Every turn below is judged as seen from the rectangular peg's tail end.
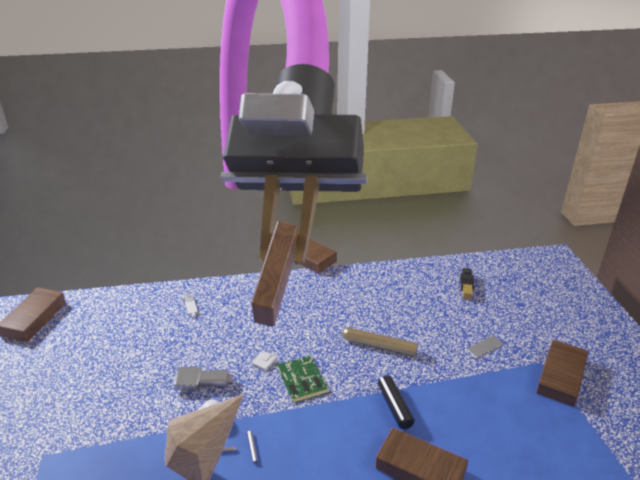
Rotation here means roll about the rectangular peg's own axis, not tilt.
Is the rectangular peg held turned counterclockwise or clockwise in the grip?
Counterclockwise
